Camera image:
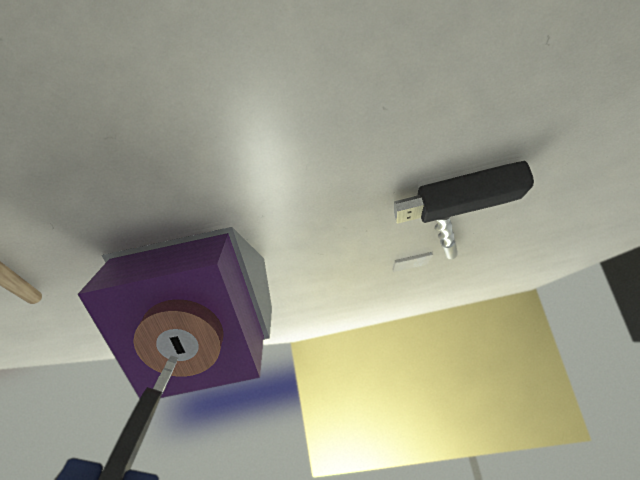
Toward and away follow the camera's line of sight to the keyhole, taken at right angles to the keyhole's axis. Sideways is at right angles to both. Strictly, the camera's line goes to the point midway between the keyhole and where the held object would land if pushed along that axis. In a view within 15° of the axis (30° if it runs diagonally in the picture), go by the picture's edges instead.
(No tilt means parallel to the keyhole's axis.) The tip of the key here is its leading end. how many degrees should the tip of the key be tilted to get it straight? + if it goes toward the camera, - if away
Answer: +5°

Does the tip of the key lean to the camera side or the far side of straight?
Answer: It leans to the far side, by 5°.

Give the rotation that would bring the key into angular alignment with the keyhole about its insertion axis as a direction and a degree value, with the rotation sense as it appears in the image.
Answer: anticlockwise 37 deg

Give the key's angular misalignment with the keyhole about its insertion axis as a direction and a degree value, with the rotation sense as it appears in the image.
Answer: clockwise 37 deg

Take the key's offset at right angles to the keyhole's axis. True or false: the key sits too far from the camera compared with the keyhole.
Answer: False

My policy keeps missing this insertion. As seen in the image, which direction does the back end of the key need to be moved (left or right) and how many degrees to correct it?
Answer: Right, 4 degrees
